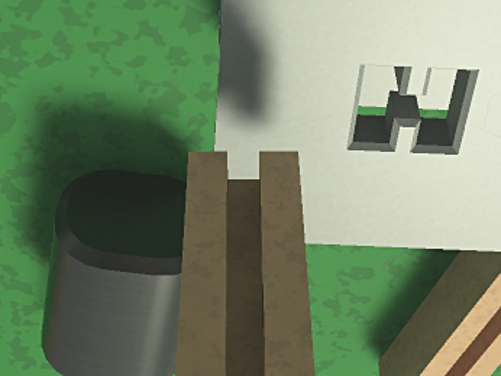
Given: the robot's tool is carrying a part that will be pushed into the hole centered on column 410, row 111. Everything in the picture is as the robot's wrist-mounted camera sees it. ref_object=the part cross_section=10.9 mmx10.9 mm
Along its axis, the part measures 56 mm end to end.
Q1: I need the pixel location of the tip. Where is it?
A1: (243, 190)
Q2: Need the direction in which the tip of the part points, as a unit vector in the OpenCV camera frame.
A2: [-0.01, -0.52, 0.85]
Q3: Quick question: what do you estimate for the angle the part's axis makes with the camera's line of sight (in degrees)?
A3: 46
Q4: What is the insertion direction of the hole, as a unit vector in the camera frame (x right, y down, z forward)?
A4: [0.00, -0.55, 0.83]
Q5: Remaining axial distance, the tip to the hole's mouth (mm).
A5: 8.1 mm
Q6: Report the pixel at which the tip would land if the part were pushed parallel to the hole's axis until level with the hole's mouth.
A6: (243, 133)
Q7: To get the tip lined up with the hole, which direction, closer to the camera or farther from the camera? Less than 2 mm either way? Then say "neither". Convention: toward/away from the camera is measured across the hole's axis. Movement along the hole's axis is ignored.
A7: neither
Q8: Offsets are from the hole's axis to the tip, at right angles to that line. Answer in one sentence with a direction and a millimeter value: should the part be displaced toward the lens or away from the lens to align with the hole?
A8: It should be displaced 1.4 mm toward the lens.
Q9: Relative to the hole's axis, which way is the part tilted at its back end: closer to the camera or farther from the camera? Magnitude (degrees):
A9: 2° closer
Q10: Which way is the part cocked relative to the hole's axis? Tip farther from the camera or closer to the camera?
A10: farther
